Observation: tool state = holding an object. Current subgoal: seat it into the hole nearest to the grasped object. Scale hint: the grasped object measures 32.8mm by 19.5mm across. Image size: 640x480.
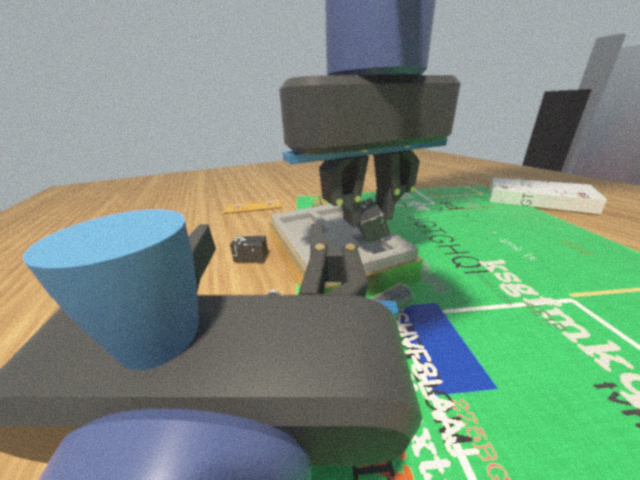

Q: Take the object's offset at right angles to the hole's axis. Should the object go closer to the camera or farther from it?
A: Farther
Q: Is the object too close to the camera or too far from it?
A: Too close
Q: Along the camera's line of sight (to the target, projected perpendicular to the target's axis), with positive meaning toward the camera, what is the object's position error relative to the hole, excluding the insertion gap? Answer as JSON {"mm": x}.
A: {"mm": 7.3}
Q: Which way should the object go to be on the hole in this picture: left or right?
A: right
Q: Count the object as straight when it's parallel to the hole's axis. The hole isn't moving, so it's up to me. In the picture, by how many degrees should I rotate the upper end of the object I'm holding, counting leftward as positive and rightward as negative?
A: -16°
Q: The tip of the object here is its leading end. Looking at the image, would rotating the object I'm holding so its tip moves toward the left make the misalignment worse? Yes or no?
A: No
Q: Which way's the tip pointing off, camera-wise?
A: Away from the camera.
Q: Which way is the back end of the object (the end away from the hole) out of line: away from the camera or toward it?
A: Toward it
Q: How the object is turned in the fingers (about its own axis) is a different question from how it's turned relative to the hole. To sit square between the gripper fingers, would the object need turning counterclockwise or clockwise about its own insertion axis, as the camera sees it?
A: Counterclockwise
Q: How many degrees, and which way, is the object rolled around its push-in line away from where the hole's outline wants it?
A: 14° clockwise.
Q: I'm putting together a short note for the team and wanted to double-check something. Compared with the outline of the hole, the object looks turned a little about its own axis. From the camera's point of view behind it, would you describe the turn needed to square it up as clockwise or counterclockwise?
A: Counterclockwise
